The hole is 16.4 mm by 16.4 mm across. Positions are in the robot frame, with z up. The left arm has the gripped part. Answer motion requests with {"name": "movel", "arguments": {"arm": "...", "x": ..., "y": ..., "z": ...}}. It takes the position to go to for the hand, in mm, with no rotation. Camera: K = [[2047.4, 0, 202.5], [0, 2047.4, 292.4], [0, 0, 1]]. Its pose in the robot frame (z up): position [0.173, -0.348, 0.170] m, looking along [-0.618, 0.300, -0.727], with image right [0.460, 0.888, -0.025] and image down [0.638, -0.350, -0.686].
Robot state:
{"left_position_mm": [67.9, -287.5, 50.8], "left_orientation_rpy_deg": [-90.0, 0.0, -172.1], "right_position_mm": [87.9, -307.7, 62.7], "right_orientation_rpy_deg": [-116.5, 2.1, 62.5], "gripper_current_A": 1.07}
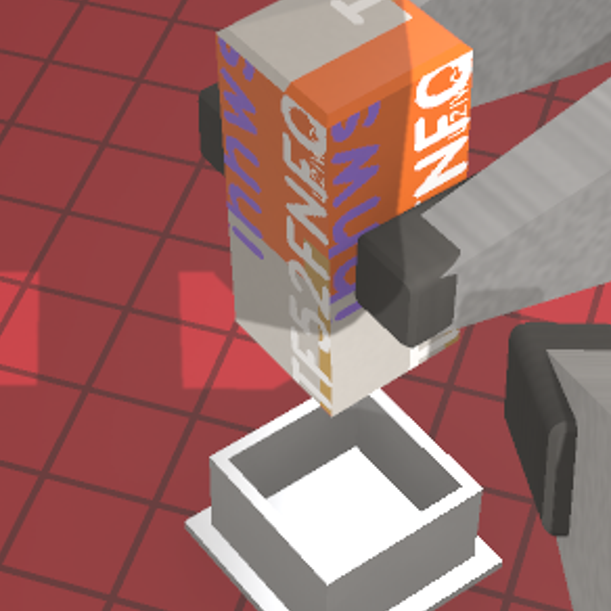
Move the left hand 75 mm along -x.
{"name": "movel", "arguments": {"arm": "left", "x": -7.1, "y": -287.5, "z": 50.8}}

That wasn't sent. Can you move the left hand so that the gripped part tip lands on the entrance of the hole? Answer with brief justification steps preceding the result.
Now at [67.9, -287.5, 50.8]
Move by [-0.1, 0.5, -20.4]
x: 67.9 - 0.1 = 67.8
y: -287.5 + 0.5 = -287.0
z: 50.8 - 20.4 = 30.4
=> {"name": "movel", "arguments": {"arm": "left", "x": 67.8, "y": -287.0, "z": 30.4}}
